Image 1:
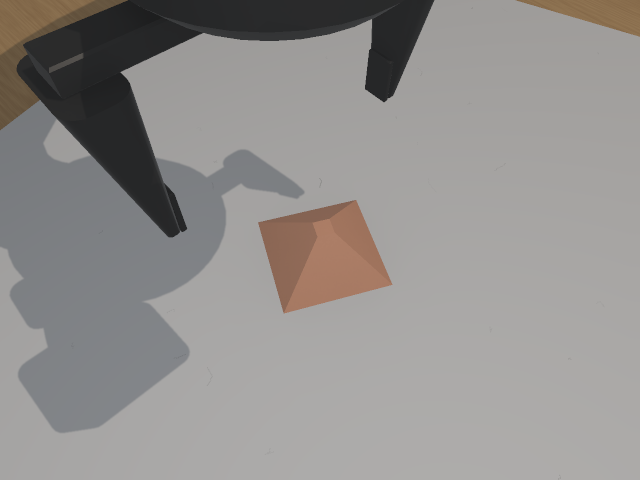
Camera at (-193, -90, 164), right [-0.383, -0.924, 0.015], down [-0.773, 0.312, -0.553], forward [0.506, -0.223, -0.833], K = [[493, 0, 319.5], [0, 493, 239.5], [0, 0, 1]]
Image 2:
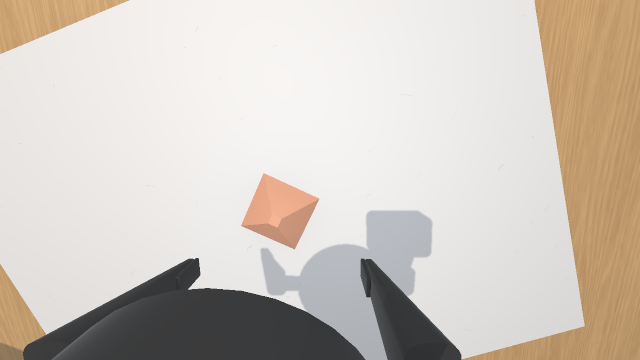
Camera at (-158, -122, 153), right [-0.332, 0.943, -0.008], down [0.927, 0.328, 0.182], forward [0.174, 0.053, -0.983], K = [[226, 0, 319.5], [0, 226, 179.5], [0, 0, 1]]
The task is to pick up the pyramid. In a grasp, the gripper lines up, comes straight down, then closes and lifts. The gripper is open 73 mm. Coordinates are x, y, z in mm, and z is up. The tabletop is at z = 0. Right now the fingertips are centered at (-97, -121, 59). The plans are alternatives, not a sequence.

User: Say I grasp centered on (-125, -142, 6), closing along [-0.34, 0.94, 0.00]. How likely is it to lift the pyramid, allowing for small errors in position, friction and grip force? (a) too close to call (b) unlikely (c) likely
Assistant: b

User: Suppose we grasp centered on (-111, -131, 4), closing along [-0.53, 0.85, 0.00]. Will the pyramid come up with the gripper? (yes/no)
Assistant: no

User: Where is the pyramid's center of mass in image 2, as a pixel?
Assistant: (278, 214)
